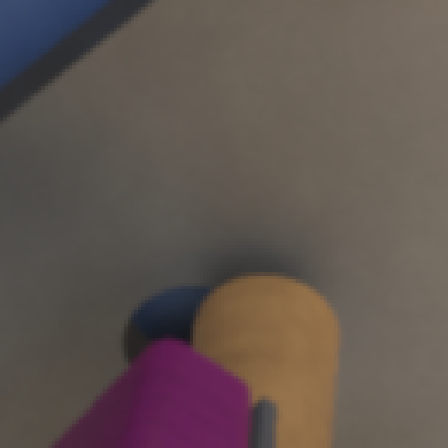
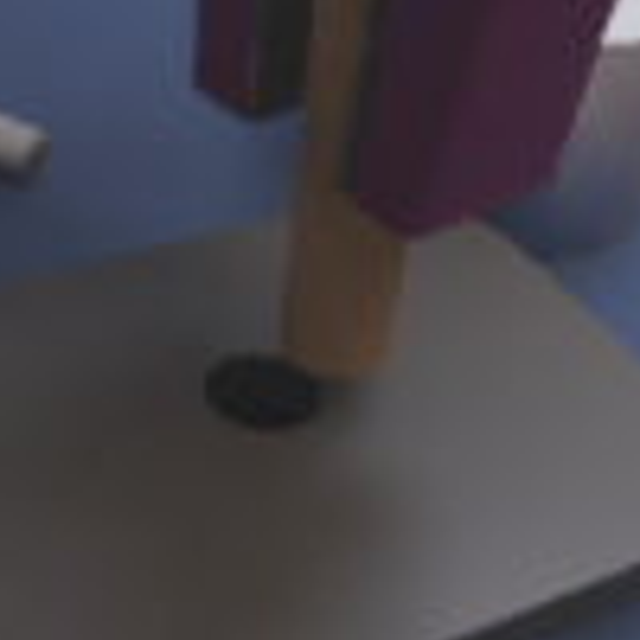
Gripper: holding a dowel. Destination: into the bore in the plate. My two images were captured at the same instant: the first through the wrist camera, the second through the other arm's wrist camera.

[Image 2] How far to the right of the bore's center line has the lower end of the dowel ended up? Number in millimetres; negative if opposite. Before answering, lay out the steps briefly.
Tip at (334, 342), bore at (263, 391)
Gap along the axis ≈ 4.1 mm
Pushed straight in, it lands at (328, 376)
Its miss has a component of 61.8 px to the right
Scale that way ≈ 10.57 px/mm
Offset = 61.8 / 10.57 = 5.8 mm
Final answer: 5.8
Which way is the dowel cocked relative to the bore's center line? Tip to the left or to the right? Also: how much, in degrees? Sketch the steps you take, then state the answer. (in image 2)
Tip at (334, 342)
10 mm back along its center line: (345, 256)
If it were straight, that would be at (350, 257)
The difference has a component of 4.6 px to the left
At about 10.96 px/mm, that's 4.6 / 10.96 = 0.4 mm
Its back end leans asin(0.4 / 10) = 2° that way, so its tip points to the right
Final answer: Right, 2°
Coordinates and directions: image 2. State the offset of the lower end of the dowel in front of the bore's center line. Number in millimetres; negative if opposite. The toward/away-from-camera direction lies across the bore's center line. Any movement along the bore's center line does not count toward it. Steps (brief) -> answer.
Image 2: tip at (334, 342), bore at (263, 391)
Image 1: tip at (267, 333), bore at (196, 345)
Let g be the gap along the axis, d the offset away from image 2's camera, and s the offset to the right in image 2
s ≈ 5.8 mm
In image 2 it looks 5.6 mm out along the axis: 0.77 g + 0.64 d - 0.01 s = 5.6
In image 1 it looks -1.3 mm out along the axis: 0.61 g - 0.78 d - 0.12 s = -1.3
Solving: g = 4.1 mm, d = 4.0 mm
Final answer: -4.0
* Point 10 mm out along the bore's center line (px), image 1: (189, 429)
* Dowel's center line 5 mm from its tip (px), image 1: (262, 375)
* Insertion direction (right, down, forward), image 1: [0.02, -0.55, 0.84]
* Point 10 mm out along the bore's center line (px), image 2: (276, 308)
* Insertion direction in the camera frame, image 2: [-0.14, 0.85, 0.51]
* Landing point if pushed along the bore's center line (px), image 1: (268, 300)
